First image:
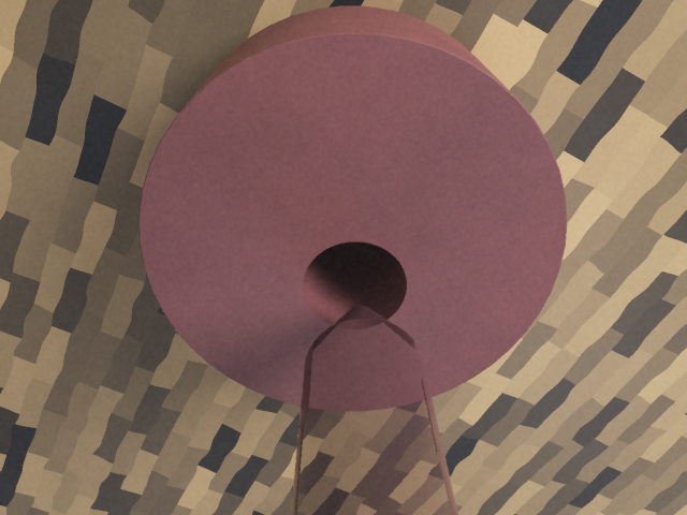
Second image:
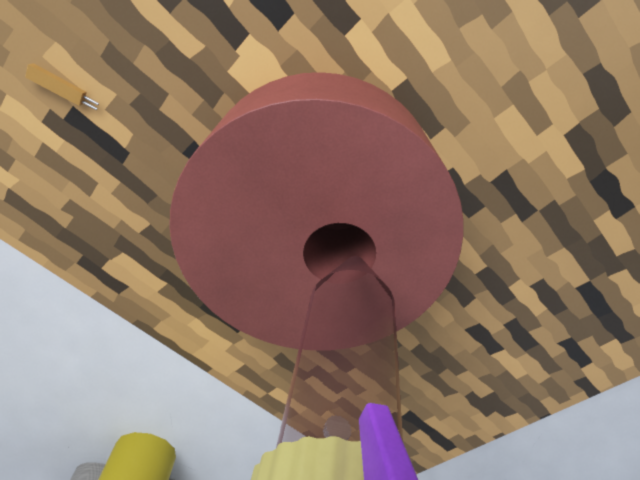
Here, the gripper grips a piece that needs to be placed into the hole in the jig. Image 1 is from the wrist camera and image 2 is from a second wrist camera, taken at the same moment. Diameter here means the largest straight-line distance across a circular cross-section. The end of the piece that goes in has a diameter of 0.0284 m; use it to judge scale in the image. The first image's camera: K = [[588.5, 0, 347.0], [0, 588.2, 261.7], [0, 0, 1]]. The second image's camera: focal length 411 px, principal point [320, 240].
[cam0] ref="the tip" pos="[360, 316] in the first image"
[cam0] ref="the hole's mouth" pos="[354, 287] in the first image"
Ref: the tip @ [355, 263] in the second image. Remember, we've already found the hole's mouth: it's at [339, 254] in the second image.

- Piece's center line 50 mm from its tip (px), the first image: [368, 440]
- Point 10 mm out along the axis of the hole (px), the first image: [355, 307]
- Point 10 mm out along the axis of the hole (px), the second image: [339, 269]
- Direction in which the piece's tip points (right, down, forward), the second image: [0.12, -0.49, 0.86]
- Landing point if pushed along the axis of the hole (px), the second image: [354, 255]
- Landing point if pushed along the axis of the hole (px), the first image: [359, 305]
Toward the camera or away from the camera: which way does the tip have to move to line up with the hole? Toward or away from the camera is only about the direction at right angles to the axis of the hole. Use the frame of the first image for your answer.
Toward
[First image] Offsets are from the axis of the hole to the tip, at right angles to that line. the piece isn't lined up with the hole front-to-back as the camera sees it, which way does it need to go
forward, toward the camera
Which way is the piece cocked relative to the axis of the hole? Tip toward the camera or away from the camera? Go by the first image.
Away
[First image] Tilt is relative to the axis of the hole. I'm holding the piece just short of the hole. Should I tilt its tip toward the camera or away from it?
Toward the camera.
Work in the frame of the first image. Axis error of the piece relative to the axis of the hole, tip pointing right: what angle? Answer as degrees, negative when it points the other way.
0
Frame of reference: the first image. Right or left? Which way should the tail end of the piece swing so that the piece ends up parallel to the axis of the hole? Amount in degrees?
0°
